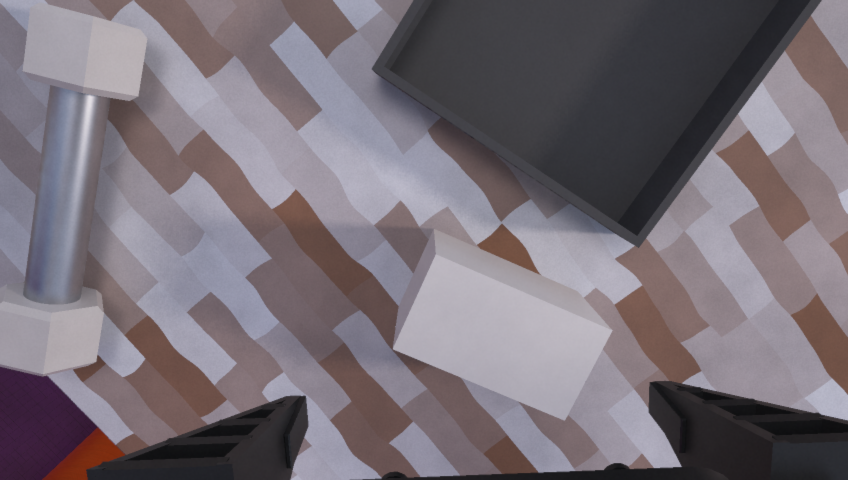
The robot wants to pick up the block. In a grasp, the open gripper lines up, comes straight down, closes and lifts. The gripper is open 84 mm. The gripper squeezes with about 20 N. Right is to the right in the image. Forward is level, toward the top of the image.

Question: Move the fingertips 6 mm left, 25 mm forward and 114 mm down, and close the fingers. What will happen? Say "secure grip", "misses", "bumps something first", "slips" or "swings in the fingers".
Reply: misses
